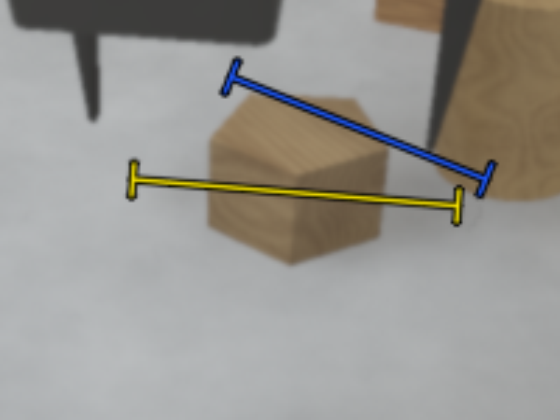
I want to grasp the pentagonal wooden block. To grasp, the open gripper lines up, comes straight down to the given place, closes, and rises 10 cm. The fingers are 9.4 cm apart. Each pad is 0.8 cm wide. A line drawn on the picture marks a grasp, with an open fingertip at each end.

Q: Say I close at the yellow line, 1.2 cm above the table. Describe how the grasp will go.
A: It's held firmly, and lifts cleanly.
